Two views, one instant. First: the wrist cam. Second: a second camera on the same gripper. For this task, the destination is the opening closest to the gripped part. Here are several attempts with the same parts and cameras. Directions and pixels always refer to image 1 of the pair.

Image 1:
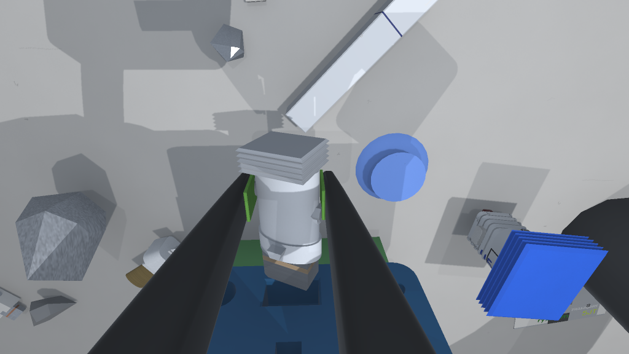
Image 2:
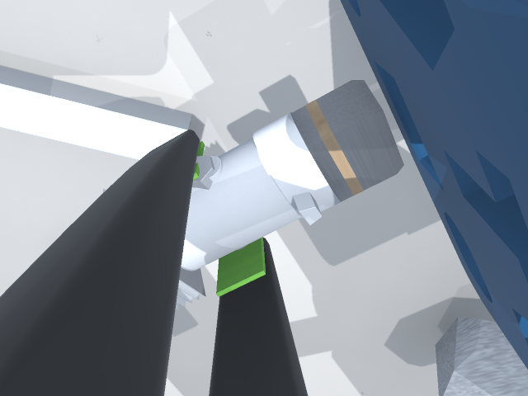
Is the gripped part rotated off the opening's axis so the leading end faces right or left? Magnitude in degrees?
0.0°

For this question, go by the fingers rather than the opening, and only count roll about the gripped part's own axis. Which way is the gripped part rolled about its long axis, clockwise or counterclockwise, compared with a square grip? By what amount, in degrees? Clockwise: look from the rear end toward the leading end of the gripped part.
26.1° clockwise

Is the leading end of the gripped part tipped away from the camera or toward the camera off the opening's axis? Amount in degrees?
0.0°
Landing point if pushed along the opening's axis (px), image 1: (292, 281)
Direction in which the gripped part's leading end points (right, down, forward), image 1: [0.01, 0.90, 0.44]

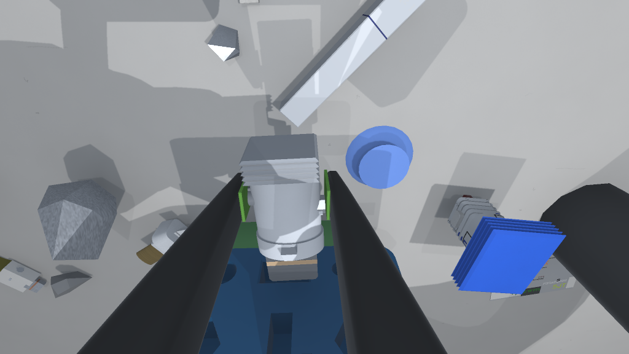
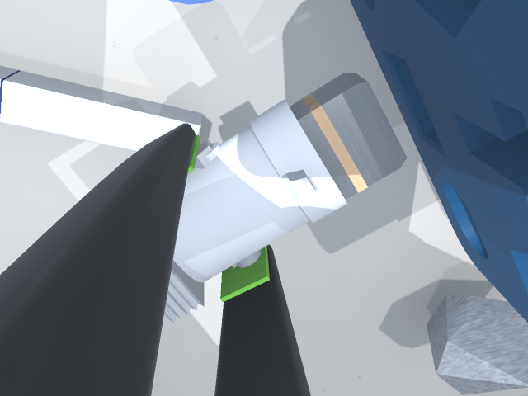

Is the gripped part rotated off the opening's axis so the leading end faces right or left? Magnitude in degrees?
1.8° right

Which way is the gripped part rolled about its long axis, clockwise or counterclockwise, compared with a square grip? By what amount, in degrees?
0.0°

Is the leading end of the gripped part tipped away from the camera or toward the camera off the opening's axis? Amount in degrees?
1.0° toward
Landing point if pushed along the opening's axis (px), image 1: (295, 285)
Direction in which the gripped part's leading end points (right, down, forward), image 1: [0.04, 0.86, 0.51]

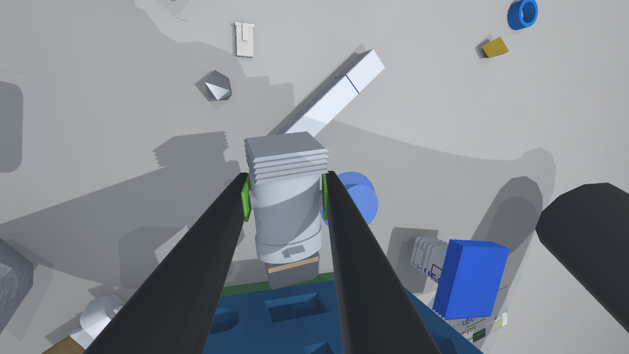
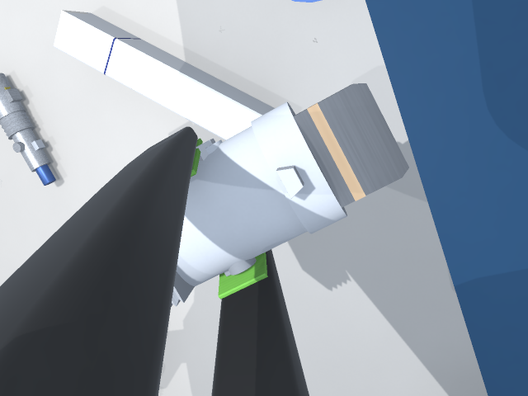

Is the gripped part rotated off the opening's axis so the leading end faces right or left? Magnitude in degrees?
4.3° right

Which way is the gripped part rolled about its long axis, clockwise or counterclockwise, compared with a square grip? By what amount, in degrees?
17.8° counterclockwise

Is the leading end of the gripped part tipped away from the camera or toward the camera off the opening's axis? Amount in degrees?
16.1° away
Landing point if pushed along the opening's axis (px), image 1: (290, 299)
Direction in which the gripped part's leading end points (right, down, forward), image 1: [0.01, 0.90, 0.44]
